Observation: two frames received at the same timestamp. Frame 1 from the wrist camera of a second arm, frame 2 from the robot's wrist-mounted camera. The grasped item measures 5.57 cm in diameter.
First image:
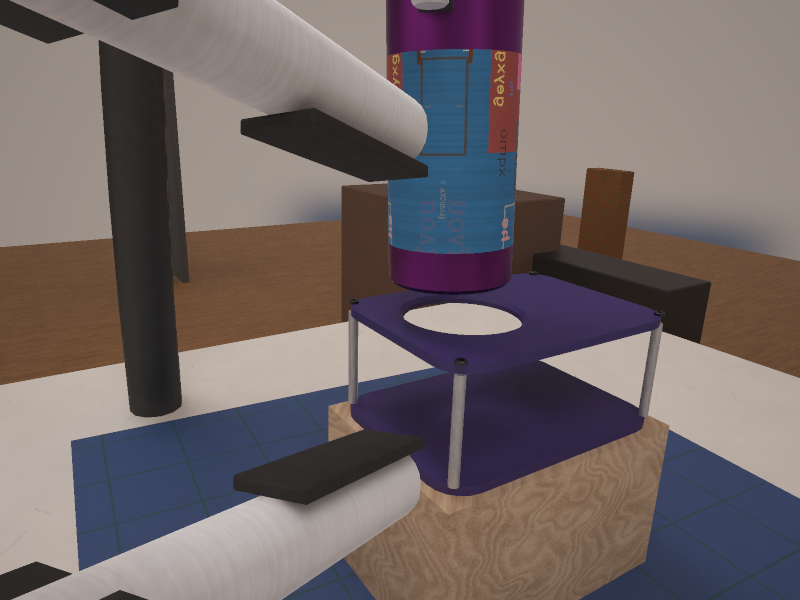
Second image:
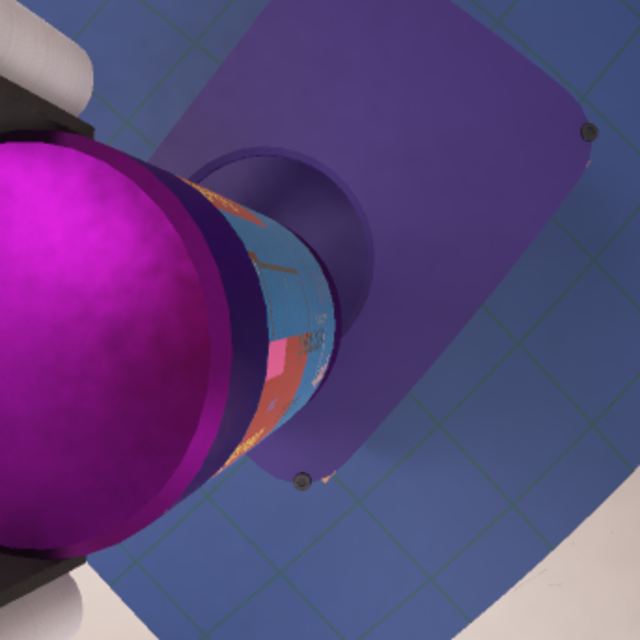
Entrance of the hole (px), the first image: [462, 312]
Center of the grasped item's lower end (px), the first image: [449, 279]
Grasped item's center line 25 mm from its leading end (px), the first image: [450, 225]
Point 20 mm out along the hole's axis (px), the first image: [465, 273]
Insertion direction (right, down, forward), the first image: [-0.03, 0.95, 0.30]
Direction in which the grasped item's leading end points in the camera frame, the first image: [0.01, 0.96, 0.28]
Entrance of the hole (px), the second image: [262, 257]
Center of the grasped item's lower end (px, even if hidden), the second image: [235, 322]
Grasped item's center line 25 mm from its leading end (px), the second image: [209, 325]
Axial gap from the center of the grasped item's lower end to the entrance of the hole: 20.9 mm
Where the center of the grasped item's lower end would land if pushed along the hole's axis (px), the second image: [250, 319]
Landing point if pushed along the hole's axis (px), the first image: [447, 322]

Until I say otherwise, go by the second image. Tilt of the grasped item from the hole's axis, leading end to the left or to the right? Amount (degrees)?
2.2° right

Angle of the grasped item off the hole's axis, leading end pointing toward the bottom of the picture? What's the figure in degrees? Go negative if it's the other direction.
+0.4

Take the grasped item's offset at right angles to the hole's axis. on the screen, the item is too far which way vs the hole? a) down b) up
a

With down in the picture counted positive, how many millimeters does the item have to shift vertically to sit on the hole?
-17.5 mm

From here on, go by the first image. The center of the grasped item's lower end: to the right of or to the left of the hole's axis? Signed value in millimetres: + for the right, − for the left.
-7.0

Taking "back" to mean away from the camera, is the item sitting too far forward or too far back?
too far forward

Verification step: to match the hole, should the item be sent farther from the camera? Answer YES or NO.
YES
